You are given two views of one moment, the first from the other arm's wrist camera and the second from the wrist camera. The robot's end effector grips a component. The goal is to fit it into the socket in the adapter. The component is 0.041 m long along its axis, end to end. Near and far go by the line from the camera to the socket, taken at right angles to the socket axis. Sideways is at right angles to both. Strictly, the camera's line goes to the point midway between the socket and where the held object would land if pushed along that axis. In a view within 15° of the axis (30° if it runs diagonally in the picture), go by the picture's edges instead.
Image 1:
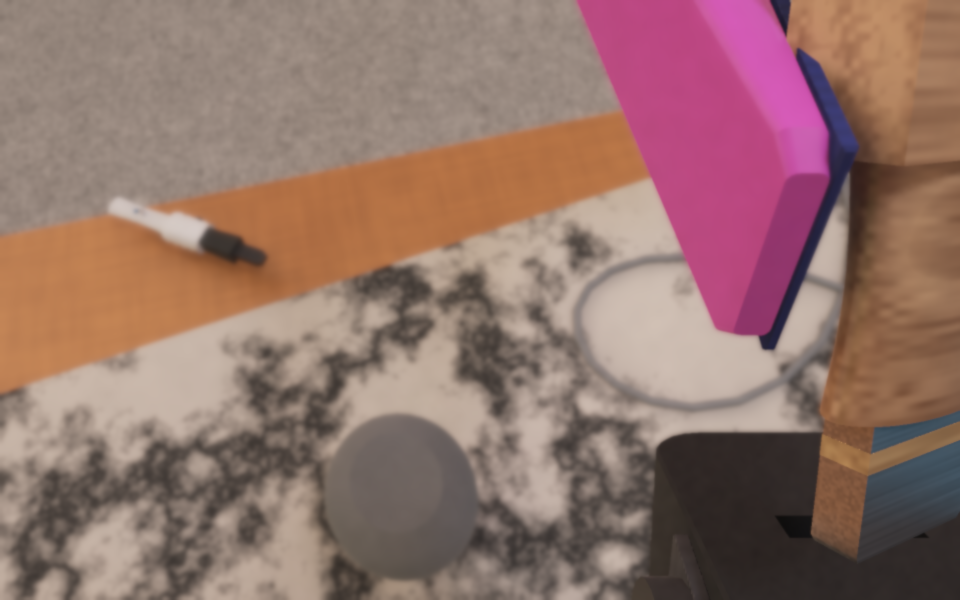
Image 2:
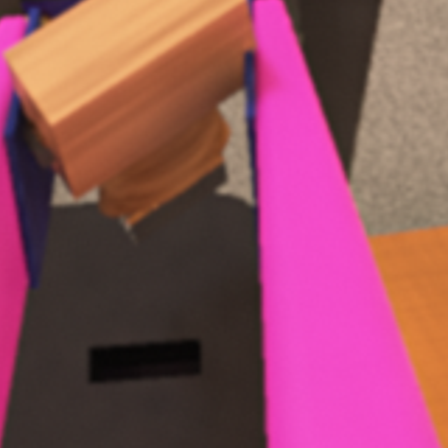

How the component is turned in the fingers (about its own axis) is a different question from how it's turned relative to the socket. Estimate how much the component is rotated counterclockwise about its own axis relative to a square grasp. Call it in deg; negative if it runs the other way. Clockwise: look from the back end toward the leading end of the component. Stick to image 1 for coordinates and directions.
31
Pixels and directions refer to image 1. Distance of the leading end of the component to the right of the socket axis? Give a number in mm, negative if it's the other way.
3
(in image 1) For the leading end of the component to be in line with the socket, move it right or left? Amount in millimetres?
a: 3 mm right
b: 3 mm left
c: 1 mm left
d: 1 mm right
b
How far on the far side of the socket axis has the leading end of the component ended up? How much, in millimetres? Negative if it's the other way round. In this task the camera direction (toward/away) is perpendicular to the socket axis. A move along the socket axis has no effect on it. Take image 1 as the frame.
-15
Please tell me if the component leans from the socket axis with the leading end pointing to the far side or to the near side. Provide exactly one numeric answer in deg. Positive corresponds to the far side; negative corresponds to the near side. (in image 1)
1
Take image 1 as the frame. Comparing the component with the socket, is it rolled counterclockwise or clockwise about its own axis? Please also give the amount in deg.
counterclockwise, 31°
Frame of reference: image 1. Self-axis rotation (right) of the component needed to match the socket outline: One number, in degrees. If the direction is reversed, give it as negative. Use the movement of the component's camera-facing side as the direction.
-31
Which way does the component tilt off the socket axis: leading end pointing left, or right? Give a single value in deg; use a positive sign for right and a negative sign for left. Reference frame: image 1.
-1
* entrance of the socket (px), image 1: (850, 526)
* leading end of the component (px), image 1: (886, 528)
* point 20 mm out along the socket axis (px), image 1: (877, 303)
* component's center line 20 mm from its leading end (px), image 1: (927, 241)
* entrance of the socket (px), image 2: (144, 361)
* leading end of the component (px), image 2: (174, 200)
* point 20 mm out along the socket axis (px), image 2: (120, 308)
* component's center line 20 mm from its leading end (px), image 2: (153, 126)
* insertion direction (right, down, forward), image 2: [0.04, 0.53, 0.85]
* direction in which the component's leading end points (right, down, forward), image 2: [0.04, 0.55, 0.84]
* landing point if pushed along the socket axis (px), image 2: (181, 224)
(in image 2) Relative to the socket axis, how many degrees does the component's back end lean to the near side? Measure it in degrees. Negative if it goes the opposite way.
-1
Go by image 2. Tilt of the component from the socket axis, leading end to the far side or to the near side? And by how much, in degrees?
near side, 1°
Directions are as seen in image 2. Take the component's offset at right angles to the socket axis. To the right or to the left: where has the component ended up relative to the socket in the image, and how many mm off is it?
To the right, 8 mm
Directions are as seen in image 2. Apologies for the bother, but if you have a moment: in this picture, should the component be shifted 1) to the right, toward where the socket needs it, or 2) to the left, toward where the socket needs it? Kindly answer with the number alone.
2
